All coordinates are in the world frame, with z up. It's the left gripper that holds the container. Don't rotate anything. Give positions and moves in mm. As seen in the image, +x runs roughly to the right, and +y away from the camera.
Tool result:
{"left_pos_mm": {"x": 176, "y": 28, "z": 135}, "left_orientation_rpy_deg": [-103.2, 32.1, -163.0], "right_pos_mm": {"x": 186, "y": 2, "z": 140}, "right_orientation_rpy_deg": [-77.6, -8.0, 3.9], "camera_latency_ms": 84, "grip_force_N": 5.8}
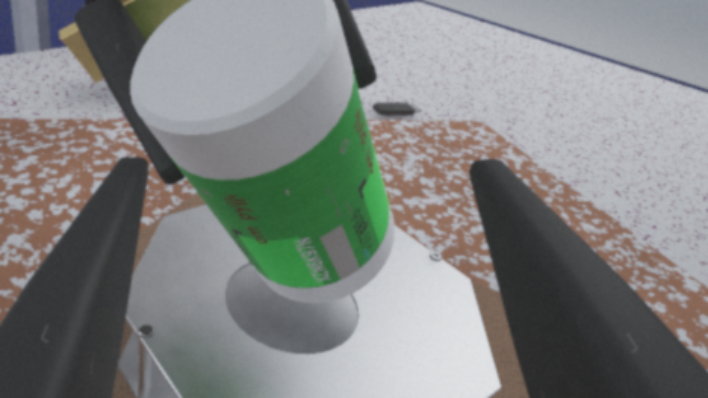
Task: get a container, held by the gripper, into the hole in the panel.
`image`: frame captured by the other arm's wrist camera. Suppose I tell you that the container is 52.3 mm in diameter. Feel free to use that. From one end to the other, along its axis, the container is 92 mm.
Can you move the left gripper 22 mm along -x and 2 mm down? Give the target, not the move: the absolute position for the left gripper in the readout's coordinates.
{"x": 154, "y": 28, "z": 133}
